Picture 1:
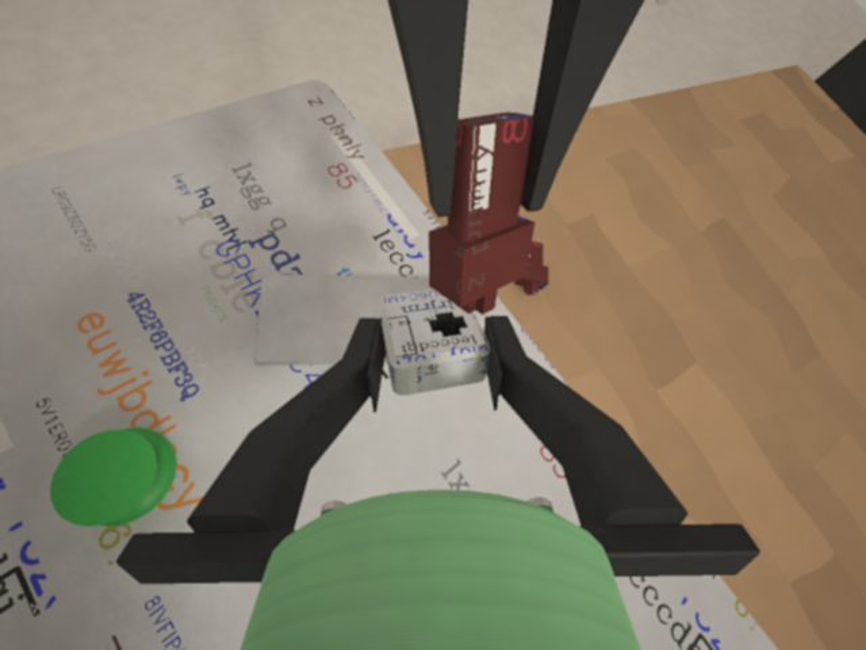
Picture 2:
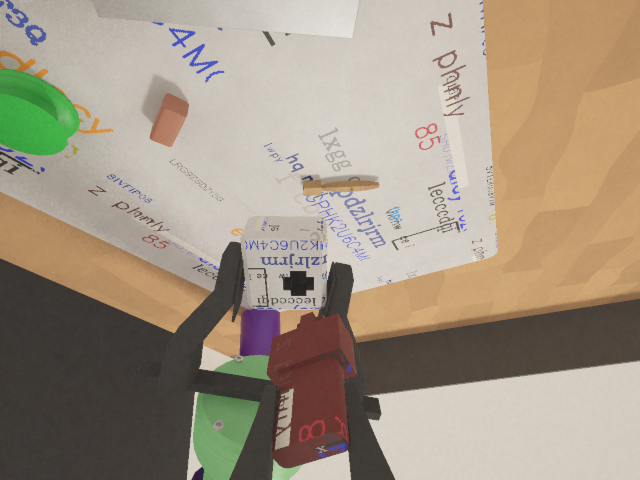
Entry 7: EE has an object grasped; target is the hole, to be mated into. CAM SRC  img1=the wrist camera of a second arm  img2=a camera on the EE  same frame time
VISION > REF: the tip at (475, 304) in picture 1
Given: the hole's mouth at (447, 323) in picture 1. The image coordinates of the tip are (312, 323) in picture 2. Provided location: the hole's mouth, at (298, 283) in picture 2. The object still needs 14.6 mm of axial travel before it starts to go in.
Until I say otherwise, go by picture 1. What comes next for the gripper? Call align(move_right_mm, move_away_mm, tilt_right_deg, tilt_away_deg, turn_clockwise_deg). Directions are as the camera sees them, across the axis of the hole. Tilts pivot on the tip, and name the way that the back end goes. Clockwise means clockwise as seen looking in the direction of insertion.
align(-8.8, 6.3, 1, -2, 26)
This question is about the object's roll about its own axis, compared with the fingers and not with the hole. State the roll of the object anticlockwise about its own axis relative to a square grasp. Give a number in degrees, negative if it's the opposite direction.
25.5
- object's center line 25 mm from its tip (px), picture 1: (482, 229)
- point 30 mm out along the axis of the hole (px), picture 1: (451, 248)
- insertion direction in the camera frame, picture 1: [-0.01, 0.75, 0.66]
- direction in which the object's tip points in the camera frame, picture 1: [0.00, 0.78, 0.63]
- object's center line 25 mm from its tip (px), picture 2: (311, 372)
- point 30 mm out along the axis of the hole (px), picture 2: (293, 334)
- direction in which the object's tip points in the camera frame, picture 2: [-0.01, -0.45, 0.89]
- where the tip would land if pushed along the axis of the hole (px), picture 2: (313, 300)
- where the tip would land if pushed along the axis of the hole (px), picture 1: (472, 337)
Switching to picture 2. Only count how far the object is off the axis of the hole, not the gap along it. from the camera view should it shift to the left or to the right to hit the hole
to the left
